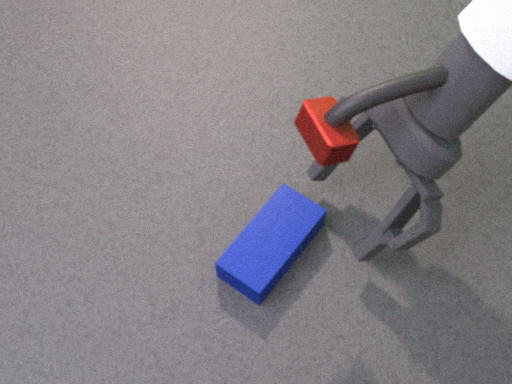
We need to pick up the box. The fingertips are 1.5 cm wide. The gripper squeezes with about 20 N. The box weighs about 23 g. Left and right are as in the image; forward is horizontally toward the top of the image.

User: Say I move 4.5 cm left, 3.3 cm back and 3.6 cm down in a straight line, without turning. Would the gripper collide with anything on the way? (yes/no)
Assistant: yes
